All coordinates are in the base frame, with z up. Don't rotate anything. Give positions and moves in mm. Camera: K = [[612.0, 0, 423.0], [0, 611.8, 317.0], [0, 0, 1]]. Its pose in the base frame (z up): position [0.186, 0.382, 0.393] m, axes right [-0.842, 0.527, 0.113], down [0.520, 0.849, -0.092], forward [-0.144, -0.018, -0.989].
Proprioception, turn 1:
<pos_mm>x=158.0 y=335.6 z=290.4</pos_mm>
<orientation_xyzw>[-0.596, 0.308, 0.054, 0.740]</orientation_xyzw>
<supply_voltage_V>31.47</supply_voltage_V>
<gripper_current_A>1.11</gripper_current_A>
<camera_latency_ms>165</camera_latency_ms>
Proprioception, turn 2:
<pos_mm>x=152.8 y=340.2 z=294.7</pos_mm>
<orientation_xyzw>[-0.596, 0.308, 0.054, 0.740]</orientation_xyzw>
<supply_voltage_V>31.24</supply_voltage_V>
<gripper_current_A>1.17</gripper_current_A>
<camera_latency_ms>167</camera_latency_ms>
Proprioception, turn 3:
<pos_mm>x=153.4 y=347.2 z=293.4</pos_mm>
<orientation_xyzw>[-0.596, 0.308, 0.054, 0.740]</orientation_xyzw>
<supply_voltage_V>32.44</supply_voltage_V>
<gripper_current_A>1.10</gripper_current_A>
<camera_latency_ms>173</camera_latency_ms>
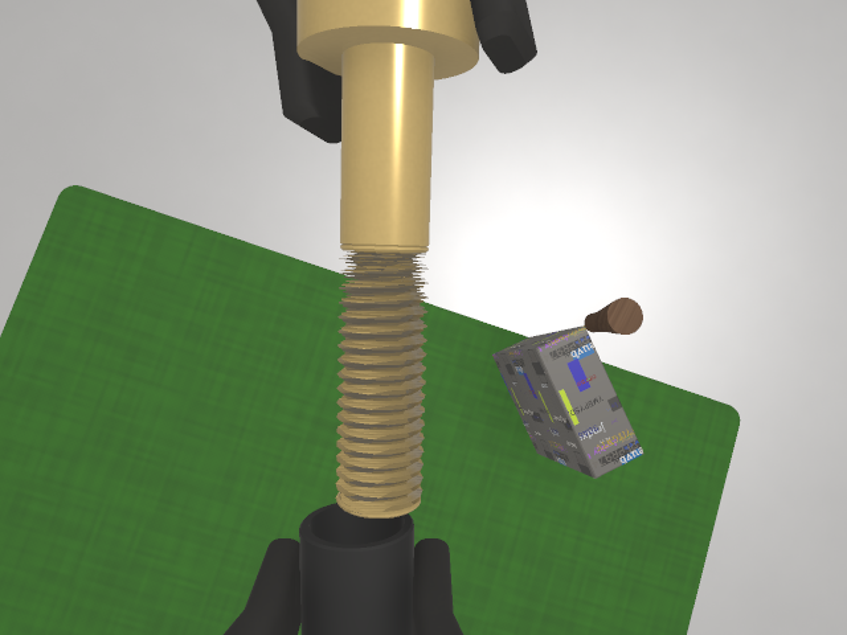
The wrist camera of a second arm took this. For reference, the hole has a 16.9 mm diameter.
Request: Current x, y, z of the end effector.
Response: x=153.4 y=347.2 z=293.4
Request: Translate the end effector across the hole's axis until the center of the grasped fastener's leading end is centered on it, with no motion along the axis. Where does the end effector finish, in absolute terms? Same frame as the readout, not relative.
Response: x=157.2 y=345.6 z=296.1
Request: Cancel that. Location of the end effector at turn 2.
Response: x=152.8 y=340.2 z=294.7
